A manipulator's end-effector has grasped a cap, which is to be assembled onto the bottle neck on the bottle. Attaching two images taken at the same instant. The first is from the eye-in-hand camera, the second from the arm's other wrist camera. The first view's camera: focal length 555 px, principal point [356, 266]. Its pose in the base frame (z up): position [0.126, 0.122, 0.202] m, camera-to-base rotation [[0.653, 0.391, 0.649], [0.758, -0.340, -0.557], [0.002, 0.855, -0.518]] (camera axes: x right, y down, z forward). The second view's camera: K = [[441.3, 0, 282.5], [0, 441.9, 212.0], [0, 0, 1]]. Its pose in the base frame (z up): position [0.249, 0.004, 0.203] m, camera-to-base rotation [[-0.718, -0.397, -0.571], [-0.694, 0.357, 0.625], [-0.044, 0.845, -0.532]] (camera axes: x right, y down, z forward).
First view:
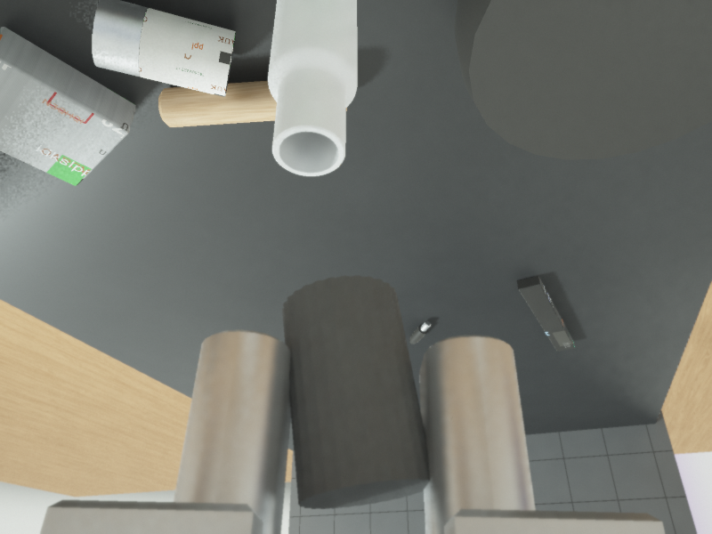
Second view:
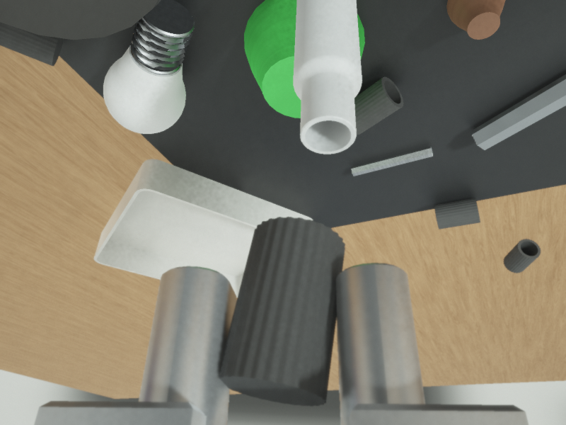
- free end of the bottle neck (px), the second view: [328, 136]
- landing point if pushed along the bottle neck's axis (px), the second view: [302, 129]
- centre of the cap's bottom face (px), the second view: [299, 241]
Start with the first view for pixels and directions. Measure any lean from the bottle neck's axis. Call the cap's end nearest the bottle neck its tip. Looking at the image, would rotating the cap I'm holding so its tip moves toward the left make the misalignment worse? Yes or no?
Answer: Yes
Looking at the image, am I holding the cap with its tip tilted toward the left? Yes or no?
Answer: Yes
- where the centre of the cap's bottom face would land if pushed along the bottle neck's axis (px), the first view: [342, 162]
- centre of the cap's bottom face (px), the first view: [340, 304]
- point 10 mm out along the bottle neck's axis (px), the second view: [328, 167]
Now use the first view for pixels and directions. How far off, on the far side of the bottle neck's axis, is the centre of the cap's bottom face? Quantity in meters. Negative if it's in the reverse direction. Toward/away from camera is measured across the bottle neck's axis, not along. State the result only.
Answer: 0.0024
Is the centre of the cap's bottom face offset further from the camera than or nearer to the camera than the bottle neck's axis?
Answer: further
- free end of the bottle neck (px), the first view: [308, 153]
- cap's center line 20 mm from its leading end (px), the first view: [356, 418]
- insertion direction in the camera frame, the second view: [0.04, -0.85, 0.53]
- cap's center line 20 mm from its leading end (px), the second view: [282, 331]
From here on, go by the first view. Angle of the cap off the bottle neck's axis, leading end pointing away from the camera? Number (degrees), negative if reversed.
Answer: 0.0
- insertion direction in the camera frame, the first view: [0.00, -0.86, 0.52]
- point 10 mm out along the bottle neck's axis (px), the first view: [306, 192]
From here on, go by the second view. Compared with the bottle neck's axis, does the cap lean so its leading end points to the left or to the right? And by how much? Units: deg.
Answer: 8.0 degrees right
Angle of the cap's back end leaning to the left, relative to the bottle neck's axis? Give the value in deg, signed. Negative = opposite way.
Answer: 8.0
